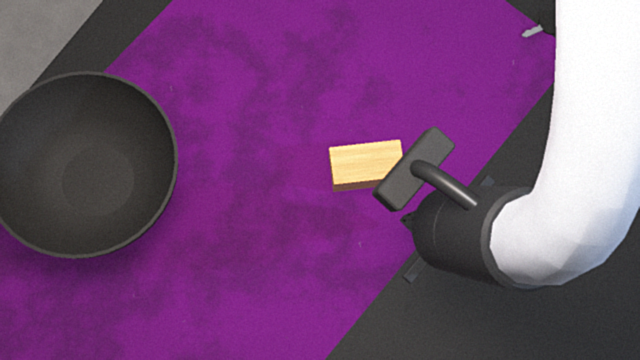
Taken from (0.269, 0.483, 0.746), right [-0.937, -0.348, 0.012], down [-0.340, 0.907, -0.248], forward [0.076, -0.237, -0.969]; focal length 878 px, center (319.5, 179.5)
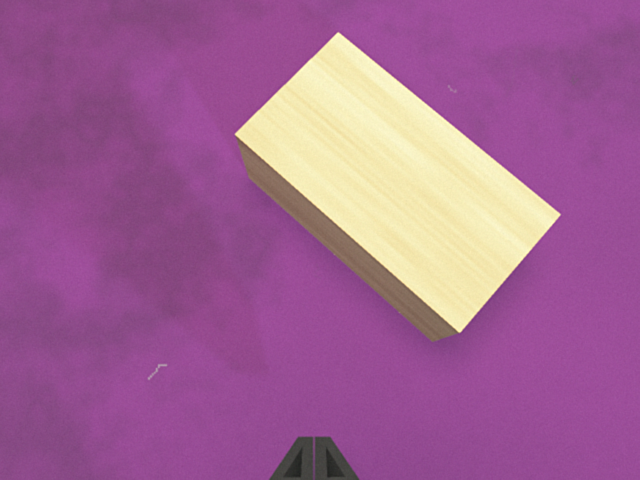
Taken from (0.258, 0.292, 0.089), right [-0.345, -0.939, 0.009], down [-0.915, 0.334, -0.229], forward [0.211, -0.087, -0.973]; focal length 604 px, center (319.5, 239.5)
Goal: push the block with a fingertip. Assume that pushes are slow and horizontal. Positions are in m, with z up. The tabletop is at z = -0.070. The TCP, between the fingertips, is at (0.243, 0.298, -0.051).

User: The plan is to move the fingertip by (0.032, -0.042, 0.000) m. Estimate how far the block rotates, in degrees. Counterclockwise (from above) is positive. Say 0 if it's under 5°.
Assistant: 22

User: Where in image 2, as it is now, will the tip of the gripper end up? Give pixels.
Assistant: (433, 260)
